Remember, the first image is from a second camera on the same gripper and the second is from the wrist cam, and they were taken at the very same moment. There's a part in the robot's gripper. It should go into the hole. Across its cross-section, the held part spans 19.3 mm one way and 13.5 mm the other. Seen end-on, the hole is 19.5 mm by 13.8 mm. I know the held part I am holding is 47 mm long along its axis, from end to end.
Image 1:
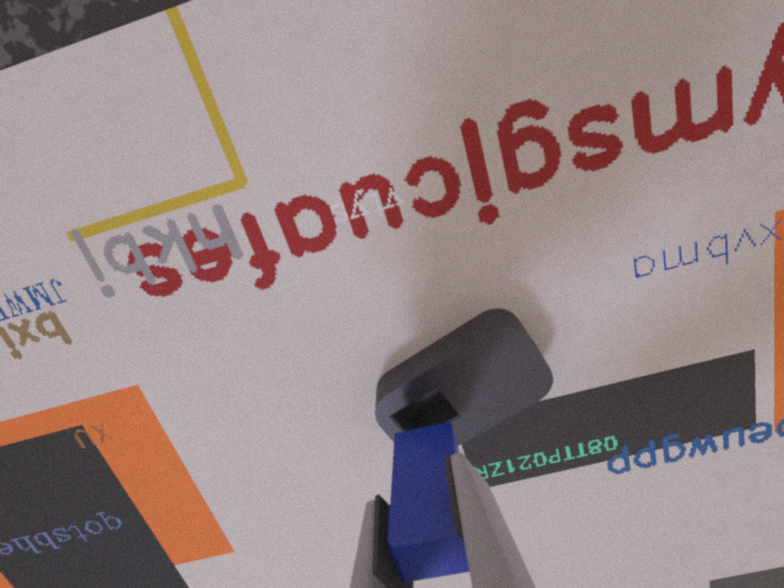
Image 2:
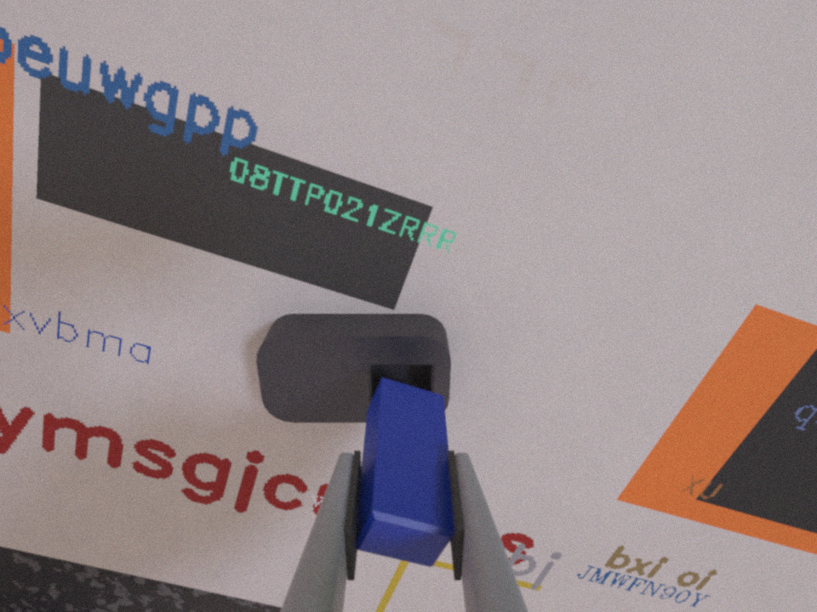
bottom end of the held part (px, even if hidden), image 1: [427, 442]
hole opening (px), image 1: [425, 416]
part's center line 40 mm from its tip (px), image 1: [432, 536]
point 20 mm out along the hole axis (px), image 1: [429, 455]
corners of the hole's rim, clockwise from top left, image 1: [391, 416], [437, 389], [458, 416], [413, 442]
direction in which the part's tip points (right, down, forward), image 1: [0.05, -0.31, 0.95]
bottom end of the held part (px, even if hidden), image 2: [405, 400]
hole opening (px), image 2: [401, 384]
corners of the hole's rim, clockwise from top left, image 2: [370, 366], [432, 366], [431, 402], [371, 402]
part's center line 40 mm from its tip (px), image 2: [404, 516]
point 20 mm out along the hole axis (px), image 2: [401, 424]
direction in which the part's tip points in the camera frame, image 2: [0.01, -0.50, 0.87]
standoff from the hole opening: 11.2 mm
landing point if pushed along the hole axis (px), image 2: [405, 379]
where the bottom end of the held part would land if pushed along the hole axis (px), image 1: [425, 421]
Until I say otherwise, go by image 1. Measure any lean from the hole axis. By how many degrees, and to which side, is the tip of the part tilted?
2° to the right
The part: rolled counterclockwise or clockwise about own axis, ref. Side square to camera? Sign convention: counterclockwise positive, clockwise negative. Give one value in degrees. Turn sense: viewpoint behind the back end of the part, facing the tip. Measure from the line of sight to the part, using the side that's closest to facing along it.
12
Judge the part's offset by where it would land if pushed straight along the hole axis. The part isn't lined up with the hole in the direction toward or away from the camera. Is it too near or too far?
Too far
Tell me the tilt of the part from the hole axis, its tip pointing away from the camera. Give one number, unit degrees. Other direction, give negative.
4
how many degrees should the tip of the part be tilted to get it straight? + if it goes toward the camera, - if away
+4°
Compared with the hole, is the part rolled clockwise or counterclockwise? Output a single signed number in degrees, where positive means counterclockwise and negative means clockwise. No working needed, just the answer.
-20
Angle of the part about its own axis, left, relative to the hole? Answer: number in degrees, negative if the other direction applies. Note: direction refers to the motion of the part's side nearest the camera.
-20
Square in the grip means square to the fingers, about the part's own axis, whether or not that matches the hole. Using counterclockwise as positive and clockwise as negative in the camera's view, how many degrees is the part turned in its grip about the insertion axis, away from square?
-20°
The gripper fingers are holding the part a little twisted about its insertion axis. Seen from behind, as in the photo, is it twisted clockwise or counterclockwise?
Clockwise
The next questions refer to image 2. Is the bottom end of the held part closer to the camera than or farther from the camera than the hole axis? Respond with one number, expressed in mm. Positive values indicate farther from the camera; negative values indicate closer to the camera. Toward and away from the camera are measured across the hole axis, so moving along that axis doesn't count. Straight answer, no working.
-1.9
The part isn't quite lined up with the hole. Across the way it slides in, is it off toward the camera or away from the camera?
toward
